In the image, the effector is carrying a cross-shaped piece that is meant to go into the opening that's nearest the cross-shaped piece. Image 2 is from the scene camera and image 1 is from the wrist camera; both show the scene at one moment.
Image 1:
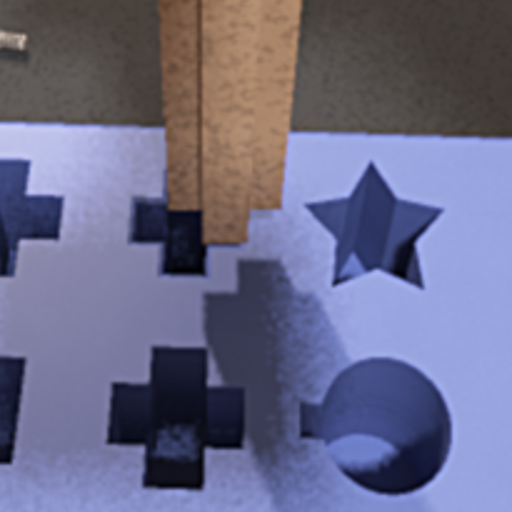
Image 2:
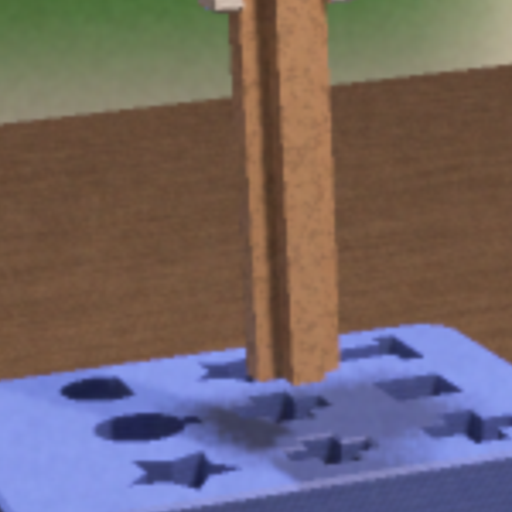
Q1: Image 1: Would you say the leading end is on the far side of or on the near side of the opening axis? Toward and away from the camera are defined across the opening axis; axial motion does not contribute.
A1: near side
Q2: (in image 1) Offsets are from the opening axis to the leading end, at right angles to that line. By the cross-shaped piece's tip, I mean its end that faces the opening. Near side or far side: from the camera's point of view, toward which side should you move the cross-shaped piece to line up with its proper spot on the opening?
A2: Far side
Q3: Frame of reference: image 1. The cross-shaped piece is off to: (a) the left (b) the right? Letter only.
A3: b
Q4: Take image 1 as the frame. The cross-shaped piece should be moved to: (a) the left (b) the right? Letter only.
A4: a
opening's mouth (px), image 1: (186, 222)
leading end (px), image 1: (224, 189)
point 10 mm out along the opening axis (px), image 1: (185, 197)
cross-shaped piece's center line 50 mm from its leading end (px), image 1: (228, 30)
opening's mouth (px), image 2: (330, 448)
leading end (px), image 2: (293, 372)
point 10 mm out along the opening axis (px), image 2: (328, 406)
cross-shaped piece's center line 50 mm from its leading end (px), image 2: (283, 154)
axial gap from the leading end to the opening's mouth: 0.0186 m
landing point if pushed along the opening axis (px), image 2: (297, 449)
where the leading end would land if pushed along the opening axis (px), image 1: (223, 236)
